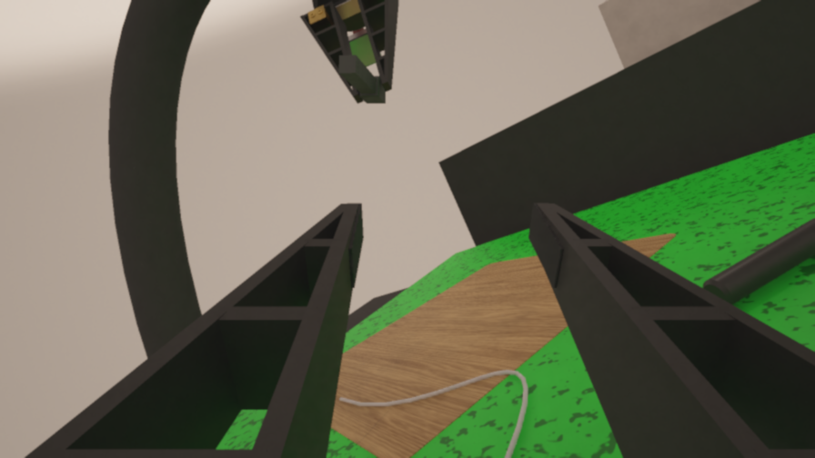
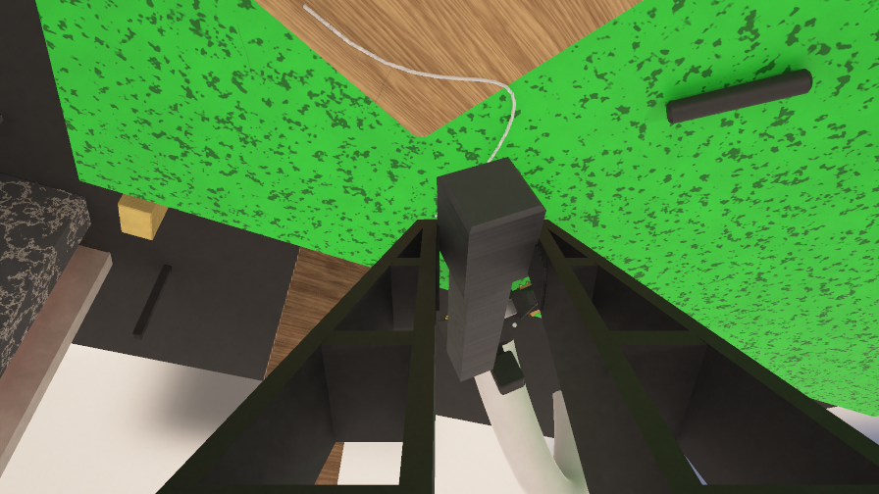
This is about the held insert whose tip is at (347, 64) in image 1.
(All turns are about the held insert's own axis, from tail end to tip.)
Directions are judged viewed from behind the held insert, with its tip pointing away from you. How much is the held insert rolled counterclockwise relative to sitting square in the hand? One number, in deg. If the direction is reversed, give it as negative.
22
